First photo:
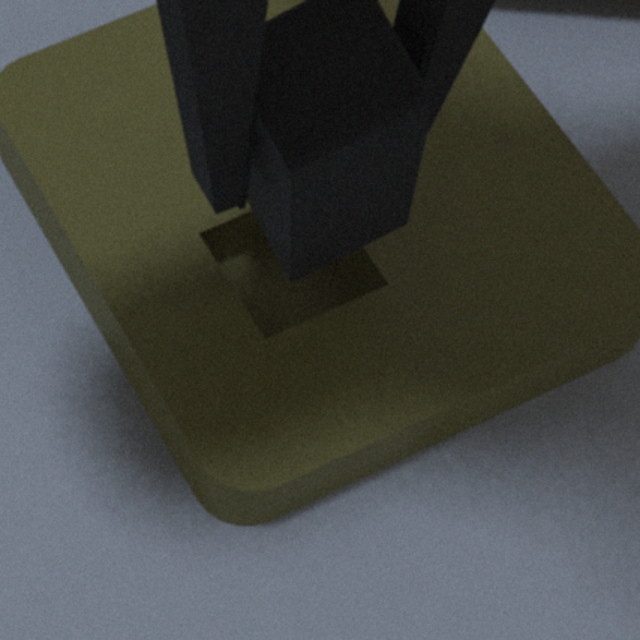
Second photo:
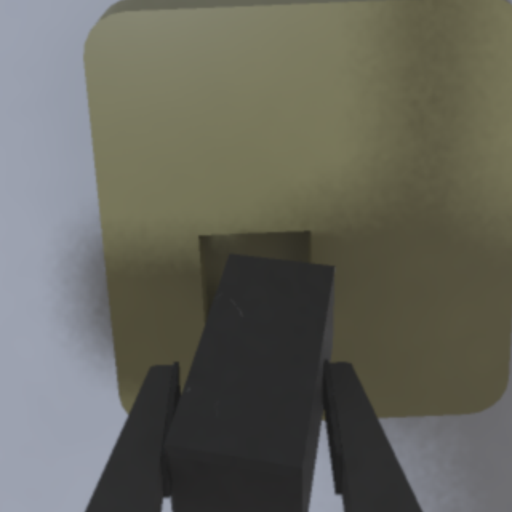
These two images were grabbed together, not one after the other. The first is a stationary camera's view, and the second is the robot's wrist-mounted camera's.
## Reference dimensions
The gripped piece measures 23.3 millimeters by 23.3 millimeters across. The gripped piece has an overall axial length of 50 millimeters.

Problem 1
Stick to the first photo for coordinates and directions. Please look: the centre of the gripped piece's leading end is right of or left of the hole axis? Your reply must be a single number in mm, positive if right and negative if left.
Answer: 2.9
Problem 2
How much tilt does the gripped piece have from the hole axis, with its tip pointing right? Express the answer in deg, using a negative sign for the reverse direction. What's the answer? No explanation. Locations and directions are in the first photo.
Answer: 4
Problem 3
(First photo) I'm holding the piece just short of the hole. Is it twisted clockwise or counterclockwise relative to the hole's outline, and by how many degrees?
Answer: Clockwise, 2 degrees.
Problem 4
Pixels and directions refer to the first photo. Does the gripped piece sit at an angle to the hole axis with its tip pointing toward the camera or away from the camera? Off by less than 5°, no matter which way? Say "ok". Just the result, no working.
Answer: Away
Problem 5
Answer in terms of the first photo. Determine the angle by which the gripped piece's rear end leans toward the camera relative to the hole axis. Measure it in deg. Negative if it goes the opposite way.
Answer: 16
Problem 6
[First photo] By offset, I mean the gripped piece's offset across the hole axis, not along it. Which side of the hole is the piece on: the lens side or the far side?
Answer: the far side
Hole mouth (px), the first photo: (292, 258)
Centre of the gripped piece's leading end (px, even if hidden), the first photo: (319, 202)
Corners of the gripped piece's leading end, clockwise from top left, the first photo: (242, 181), (345, 128), (398, 224), (293, 277)
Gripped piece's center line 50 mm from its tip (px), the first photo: (326, 68)
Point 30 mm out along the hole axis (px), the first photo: (312, 153)
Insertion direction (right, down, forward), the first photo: [0.02, 0.38, 0.93]
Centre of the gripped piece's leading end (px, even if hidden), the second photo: (282, 296)
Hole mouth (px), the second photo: (256, 282)
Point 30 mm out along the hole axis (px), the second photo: (259, 365)
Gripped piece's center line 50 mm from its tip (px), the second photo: (233, 506)
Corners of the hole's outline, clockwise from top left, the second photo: (198, 235), (310, 230), (313, 327), (205, 332)
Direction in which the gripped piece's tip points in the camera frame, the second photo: [0.20, -0.44, 0.88]
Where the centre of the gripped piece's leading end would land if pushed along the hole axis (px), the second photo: (280, 271)
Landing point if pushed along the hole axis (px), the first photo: (312, 236)
